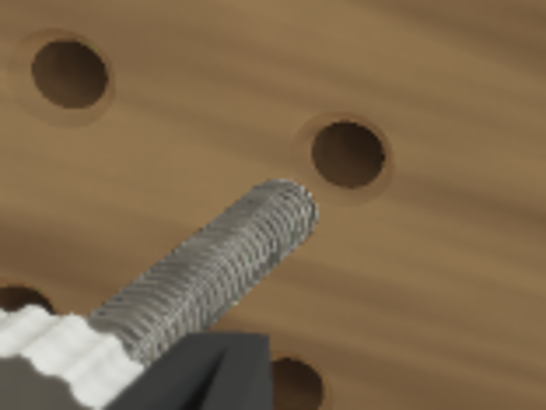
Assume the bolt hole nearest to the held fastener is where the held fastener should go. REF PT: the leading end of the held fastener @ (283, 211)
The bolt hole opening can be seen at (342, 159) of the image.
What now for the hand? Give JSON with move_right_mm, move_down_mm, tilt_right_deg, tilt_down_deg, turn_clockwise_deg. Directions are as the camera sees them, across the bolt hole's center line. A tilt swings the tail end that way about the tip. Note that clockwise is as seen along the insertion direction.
{"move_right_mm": -0.1, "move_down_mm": 0.0, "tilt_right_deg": 0, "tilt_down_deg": 0, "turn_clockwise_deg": 0}
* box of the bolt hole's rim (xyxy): [305, 125, 379, 193]
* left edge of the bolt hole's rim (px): (305, 160)
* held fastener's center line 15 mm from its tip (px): (178, 298)
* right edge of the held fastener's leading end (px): (319, 210)
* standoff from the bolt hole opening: 11.2 mm
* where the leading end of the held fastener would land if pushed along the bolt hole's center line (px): (343, 159)
